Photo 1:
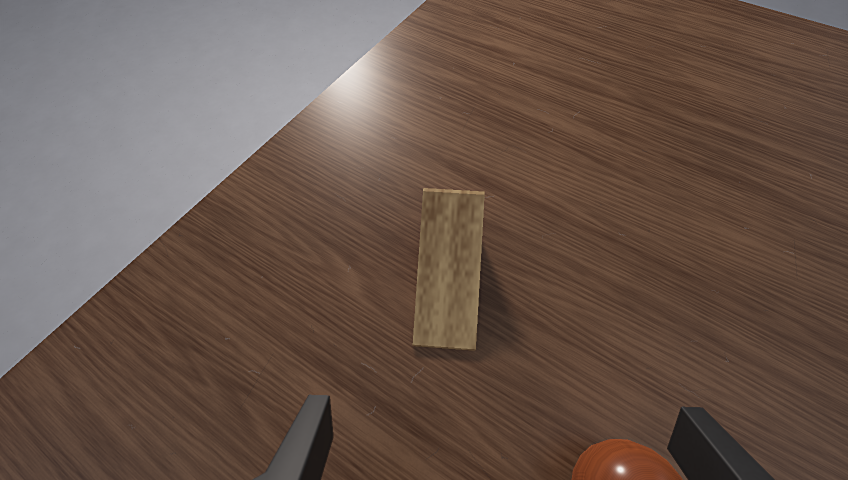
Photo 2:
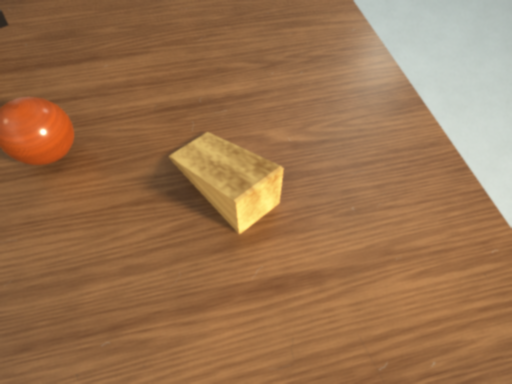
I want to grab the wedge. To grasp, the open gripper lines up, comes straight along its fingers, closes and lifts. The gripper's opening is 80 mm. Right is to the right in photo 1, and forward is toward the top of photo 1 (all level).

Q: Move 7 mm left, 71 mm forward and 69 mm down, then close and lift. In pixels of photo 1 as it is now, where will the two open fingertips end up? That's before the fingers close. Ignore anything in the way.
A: (365, 268) and (528, 272)

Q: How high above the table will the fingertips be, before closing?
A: 25 mm

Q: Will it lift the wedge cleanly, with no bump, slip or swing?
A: No.

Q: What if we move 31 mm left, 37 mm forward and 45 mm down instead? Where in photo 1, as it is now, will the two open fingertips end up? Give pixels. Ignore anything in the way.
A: (290, 320) and (495, 326)

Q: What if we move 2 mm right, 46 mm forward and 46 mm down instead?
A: (375, 299) and (574, 304)

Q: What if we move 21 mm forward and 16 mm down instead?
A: (352, 343) and (618, 351)
